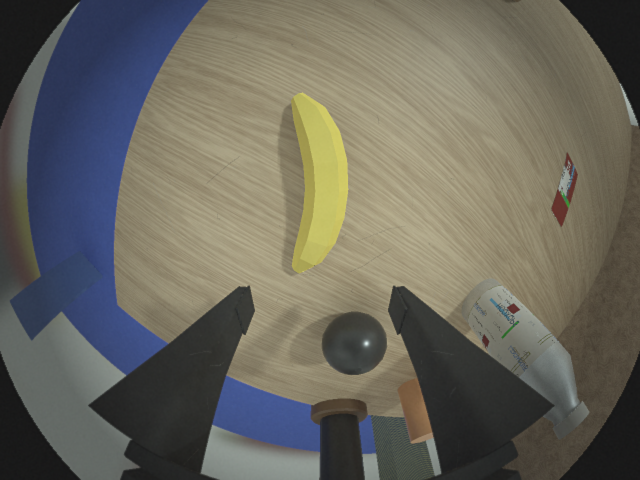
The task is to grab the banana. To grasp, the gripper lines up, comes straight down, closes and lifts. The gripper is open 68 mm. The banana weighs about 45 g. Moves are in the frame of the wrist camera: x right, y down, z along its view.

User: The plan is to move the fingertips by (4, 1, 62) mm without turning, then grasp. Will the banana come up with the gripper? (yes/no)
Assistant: no
